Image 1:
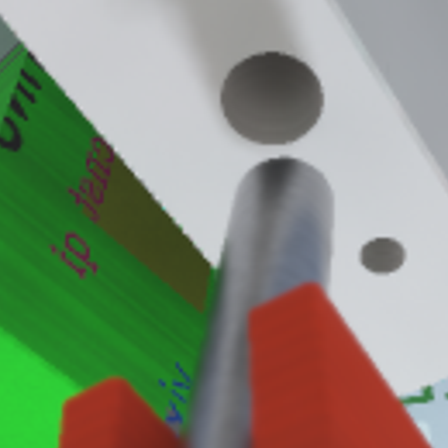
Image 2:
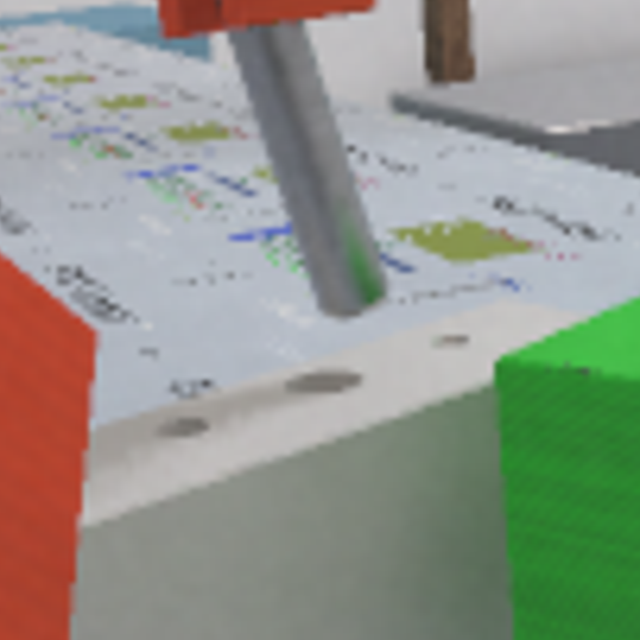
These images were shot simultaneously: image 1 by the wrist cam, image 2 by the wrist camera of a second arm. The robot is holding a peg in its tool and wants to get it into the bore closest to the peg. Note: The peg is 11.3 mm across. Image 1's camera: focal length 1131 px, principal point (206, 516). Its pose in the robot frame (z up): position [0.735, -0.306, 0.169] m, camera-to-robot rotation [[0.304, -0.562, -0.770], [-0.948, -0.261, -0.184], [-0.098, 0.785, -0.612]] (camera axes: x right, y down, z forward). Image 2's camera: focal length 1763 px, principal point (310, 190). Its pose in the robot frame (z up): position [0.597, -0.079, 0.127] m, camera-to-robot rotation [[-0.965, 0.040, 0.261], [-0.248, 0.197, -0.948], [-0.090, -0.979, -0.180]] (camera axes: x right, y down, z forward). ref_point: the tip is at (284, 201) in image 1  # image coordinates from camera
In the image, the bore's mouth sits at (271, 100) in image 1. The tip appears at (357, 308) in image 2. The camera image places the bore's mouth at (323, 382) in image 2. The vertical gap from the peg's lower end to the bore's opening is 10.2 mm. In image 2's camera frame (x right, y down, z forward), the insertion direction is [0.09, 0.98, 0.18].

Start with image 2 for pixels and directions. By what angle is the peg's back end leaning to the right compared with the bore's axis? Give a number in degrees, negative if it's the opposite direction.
-13
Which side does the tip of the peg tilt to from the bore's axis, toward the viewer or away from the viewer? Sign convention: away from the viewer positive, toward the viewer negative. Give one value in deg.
2
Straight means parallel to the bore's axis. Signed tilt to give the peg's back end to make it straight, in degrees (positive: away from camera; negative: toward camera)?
+2°
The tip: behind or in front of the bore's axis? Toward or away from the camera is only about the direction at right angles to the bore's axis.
Behind
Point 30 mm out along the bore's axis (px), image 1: (252, 271)
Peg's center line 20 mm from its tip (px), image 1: (272, 284)
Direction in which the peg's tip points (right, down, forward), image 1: [0.11, -0.63, 0.77]
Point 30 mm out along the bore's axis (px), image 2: (305, 185)
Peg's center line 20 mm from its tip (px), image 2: (316, 184)
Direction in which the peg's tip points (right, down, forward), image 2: [0.31, 0.93, 0.20]
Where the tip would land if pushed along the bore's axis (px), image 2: (363, 373)
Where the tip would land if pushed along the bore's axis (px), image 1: (289, 148)
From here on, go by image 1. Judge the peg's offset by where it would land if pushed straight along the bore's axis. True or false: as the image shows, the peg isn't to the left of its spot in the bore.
True
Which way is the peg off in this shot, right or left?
It's off to the right.
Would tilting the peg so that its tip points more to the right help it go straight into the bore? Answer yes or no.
no
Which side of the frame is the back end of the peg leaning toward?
Left
